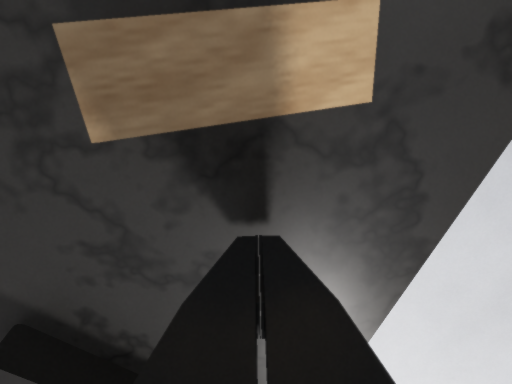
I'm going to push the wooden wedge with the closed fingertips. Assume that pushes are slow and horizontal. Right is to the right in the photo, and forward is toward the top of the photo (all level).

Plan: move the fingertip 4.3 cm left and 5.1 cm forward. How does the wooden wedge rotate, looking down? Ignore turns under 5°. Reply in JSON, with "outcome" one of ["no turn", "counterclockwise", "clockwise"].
{"outcome": "clockwise"}
